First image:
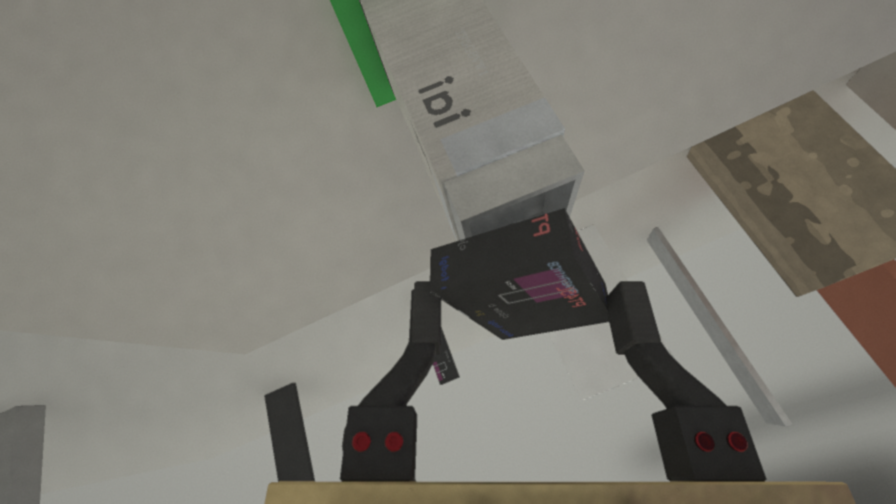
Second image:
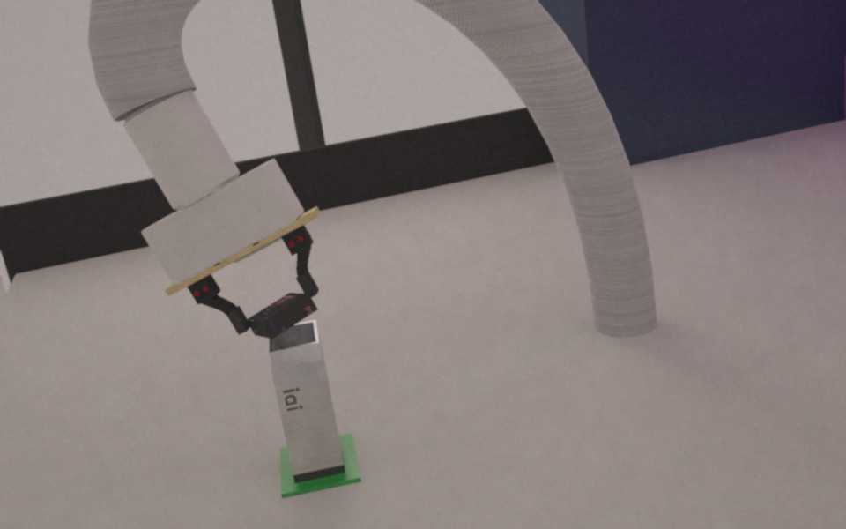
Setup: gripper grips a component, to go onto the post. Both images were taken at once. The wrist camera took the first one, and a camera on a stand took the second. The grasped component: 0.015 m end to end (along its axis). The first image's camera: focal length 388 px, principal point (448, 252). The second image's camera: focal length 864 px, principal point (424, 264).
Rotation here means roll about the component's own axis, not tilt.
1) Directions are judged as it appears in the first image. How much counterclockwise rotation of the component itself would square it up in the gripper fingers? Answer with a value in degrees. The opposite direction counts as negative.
-30

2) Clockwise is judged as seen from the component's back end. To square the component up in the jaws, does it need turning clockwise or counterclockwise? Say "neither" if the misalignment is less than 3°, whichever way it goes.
clockwise

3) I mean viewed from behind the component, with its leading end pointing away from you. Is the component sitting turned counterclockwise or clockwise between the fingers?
counterclockwise
